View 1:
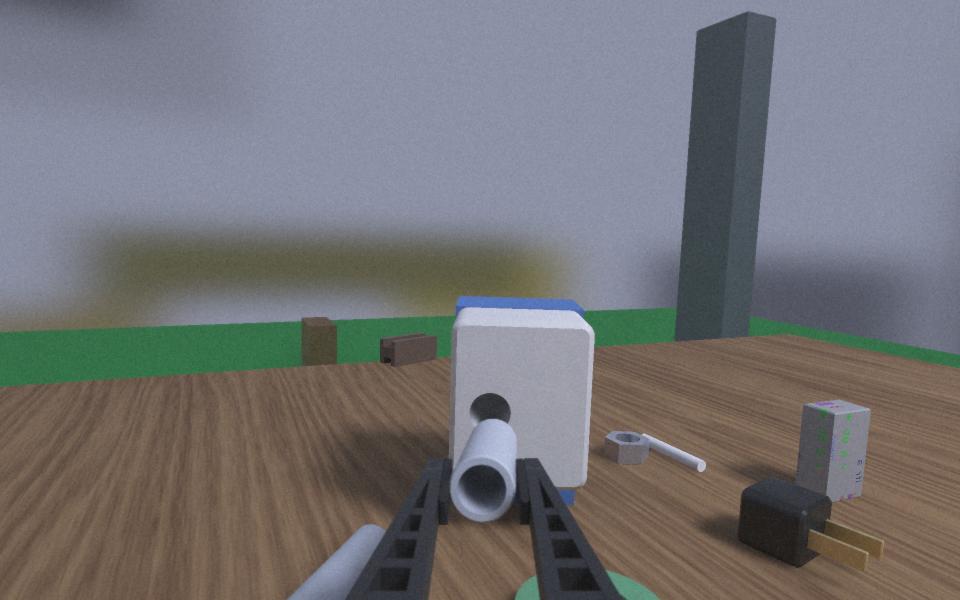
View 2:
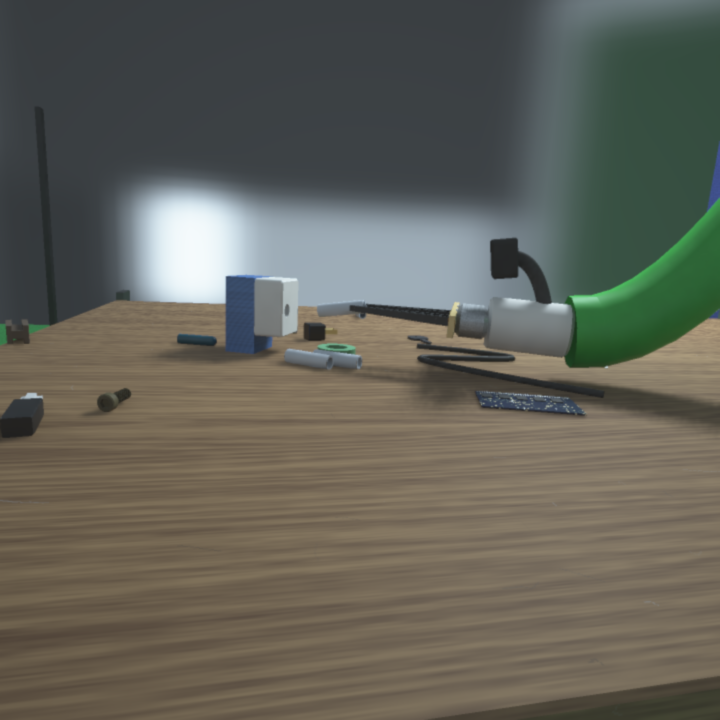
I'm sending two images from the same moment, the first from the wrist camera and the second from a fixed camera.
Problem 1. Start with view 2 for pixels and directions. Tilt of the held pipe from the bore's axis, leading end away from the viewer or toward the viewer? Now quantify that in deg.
Away, 4.3°
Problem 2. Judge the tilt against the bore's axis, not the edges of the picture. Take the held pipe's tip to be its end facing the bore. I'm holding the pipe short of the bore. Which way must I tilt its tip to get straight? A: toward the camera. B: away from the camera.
A
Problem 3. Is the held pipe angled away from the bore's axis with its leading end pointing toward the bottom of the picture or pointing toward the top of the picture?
Down
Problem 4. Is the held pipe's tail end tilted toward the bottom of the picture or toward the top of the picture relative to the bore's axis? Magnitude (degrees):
Up, 9.1°
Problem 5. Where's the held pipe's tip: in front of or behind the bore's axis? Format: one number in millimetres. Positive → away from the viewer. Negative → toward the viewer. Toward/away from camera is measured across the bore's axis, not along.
0.5
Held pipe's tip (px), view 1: (493,443)
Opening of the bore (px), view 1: (490,413)
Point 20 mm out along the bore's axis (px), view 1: (490,432)
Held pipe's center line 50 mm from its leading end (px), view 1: (481,489)
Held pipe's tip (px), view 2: (319,310)
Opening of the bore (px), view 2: (287,310)
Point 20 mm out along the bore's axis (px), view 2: (304,312)
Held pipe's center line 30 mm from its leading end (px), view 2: (346,308)
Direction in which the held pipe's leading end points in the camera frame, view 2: [-0.95, 0.06, 0.30]
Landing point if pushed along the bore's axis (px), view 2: (287,308)
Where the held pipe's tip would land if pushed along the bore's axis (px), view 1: (492,406)
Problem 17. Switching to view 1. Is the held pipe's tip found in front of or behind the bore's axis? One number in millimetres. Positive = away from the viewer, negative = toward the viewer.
-2.5
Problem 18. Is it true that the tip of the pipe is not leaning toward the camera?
Yes
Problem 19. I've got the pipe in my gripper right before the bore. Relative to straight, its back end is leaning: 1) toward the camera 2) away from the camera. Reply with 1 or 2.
1
